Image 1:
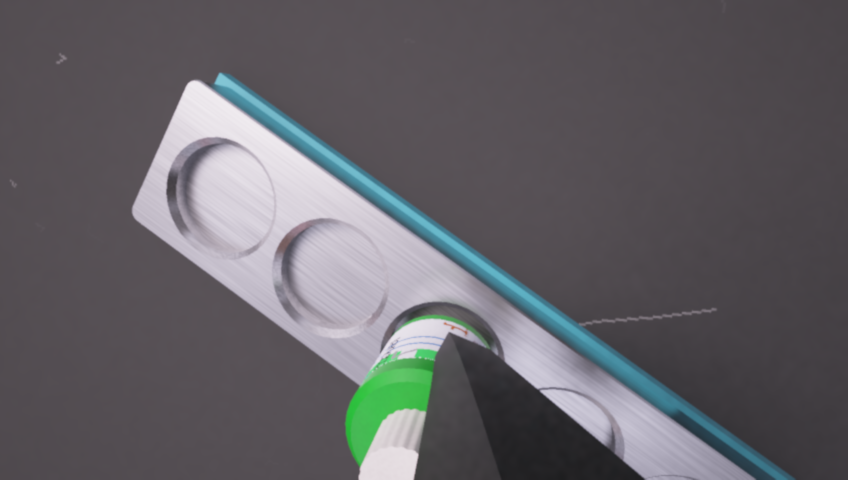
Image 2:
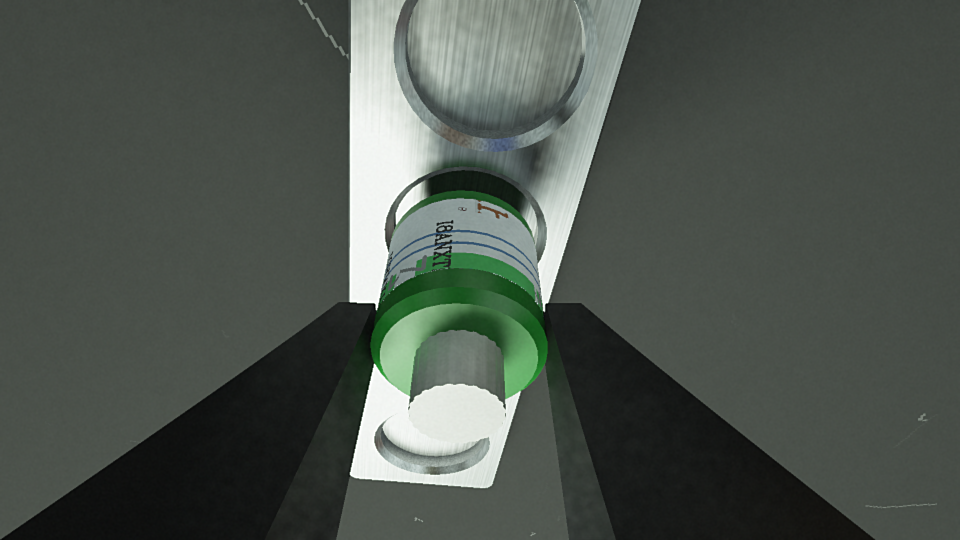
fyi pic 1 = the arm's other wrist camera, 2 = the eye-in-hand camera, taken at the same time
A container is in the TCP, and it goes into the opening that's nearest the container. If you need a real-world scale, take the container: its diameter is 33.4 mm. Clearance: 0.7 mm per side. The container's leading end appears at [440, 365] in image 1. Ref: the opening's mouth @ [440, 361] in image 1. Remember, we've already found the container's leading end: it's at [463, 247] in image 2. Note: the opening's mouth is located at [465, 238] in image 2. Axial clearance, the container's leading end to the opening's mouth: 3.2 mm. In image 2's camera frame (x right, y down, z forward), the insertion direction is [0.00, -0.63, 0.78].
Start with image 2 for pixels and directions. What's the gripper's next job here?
Move the container 0.5 mm right. Then guide it straight in.

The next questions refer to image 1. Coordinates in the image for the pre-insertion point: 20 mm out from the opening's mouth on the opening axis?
[429, 398]

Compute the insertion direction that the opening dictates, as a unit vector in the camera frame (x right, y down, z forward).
[0.19, -0.20, 0.96]

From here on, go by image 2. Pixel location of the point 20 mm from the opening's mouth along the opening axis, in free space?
[463, 294]

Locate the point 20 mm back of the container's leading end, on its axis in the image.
[461, 305]

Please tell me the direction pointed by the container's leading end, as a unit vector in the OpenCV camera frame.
[0.00, -0.64, 0.77]

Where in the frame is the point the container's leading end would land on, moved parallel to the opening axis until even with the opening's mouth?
[463, 239]

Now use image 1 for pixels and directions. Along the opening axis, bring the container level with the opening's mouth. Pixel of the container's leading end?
[441, 360]
